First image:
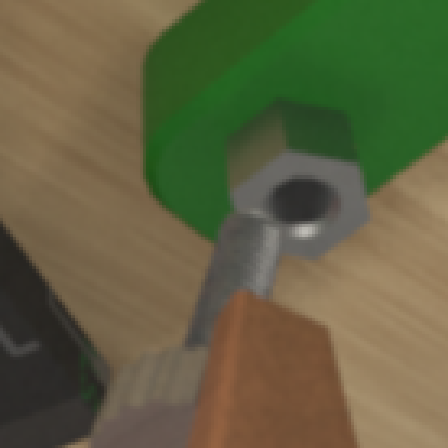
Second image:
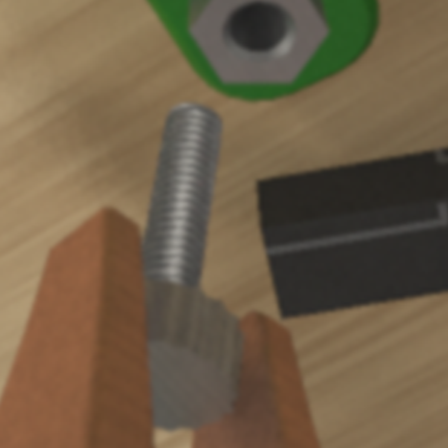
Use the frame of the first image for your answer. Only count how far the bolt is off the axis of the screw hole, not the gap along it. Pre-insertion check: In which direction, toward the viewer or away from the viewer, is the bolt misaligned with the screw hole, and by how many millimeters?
Toward the viewer, 8.7 mm
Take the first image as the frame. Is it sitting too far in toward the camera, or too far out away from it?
Too far in toward the camera
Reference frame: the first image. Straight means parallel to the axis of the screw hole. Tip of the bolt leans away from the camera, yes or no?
Yes
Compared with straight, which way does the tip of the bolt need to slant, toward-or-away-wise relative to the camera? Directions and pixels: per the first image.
Toward the camera
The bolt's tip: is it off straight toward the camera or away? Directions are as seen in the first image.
Away, by 7°.
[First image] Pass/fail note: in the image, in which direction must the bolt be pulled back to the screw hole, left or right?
Right
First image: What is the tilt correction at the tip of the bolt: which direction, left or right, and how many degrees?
Left, 15°
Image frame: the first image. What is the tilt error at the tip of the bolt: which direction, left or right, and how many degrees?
Right, 15°
